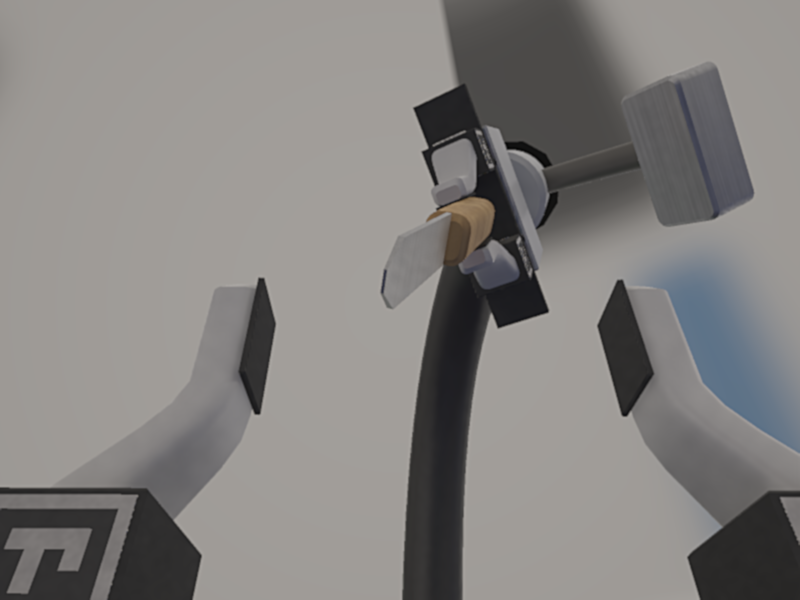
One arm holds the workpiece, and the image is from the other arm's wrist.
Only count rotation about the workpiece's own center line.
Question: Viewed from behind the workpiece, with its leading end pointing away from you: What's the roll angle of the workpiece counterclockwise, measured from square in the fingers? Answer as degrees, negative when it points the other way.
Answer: 32
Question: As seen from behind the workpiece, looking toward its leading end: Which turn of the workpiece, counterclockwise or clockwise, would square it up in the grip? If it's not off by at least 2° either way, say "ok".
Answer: Clockwise
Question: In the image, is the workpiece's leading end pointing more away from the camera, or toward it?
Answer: Toward
